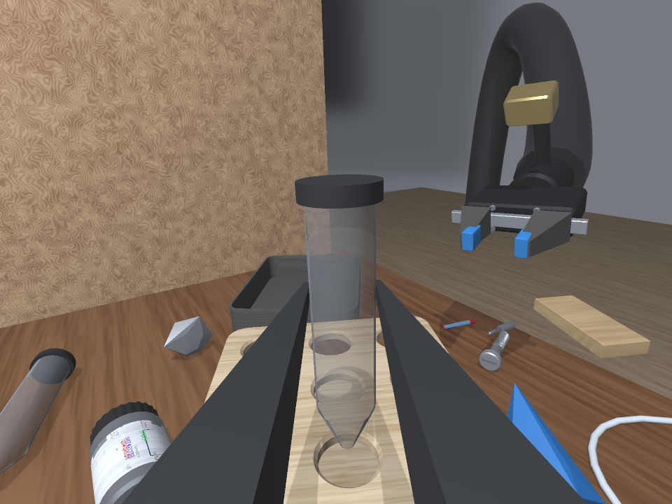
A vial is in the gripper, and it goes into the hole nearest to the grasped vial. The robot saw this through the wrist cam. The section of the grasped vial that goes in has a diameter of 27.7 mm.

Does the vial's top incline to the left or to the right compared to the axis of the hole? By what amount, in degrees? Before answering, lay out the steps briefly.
Leading end at (347, 443)
50 mm back along its center line: (344, 355)
If it were straight, that would be at (344, 355)
The difference has a component of 0.2 px to the left
At about 2.25 px/mm, that's 0.2 / 2.25 = 0.1 mm
Its top leans asin(0.1 / 50) = 0° that way
Answer: 0 deg
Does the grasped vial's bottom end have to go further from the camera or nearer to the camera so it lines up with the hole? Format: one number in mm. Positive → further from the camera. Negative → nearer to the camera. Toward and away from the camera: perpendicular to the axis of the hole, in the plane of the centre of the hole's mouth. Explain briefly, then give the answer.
Leading end at (347, 443), hole at (348, 455)
Gap along the axis ≈ 6.4 mm
Pushed straight in, it lands at (347, 453)
Its miss has a component of 2.1 px further from the camera
Scale that way ≈ 1.73 px/mm
Offset = 2.1 / 1.73 = 1.2 mm
Answer: -1.2
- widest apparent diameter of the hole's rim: 62 px
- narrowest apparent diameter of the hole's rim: 53 px
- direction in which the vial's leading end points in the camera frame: [0.03, 0.95, 0.32]
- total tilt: 0 deg
